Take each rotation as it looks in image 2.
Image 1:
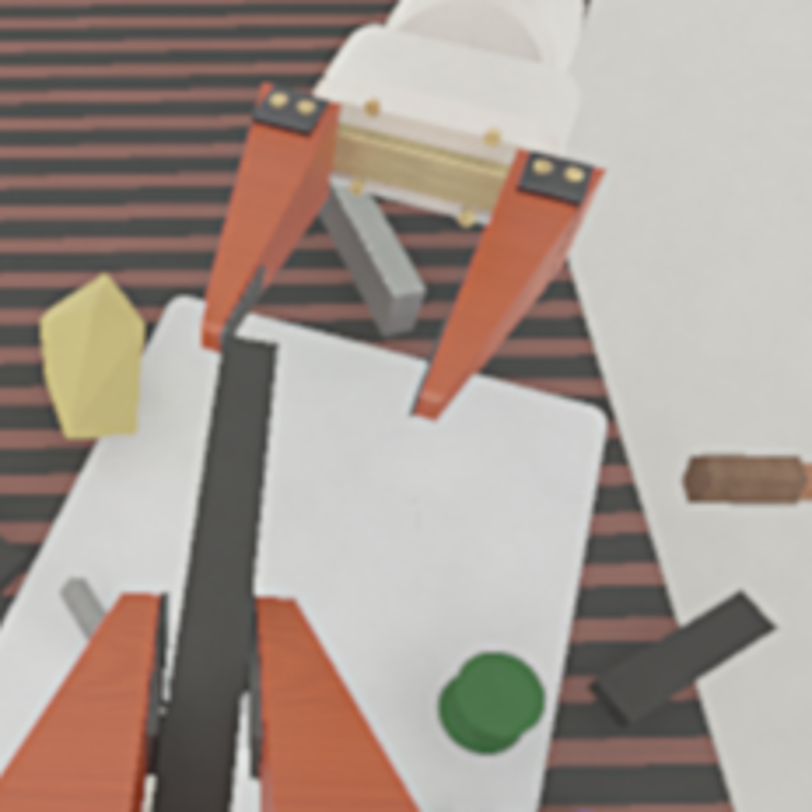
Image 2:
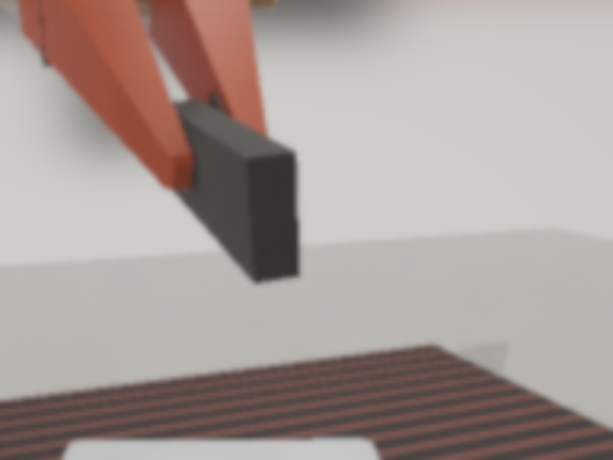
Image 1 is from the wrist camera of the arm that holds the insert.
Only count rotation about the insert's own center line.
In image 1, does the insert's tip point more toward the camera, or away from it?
Away
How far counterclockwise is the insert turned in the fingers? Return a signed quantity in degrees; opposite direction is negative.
6
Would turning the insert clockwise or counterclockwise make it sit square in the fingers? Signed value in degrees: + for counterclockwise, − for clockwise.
-6
